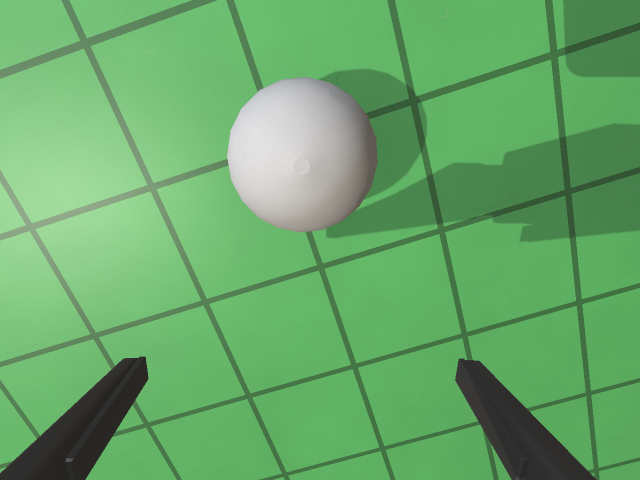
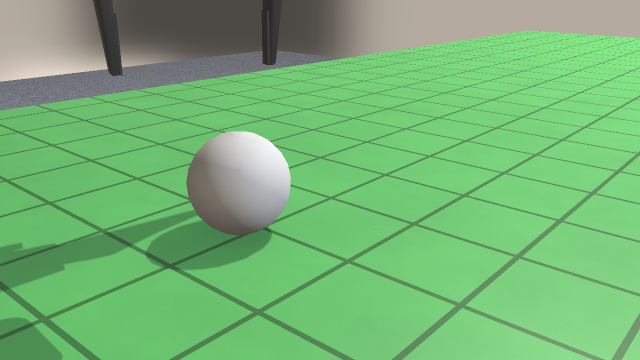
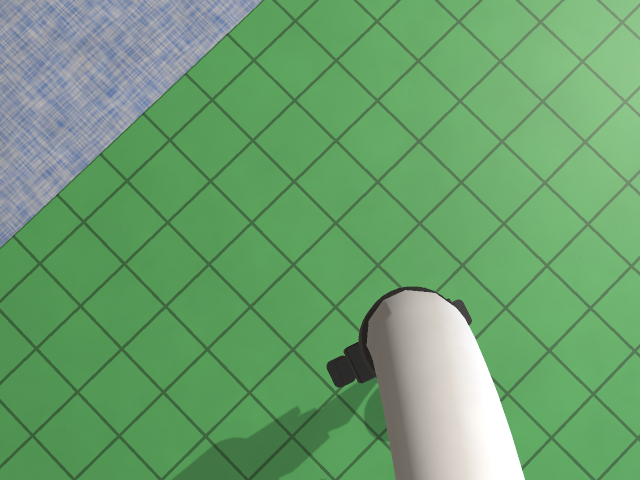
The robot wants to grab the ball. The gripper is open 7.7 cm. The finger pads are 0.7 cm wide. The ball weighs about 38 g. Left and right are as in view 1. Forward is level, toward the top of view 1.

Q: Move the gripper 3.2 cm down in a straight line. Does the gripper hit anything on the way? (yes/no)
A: no
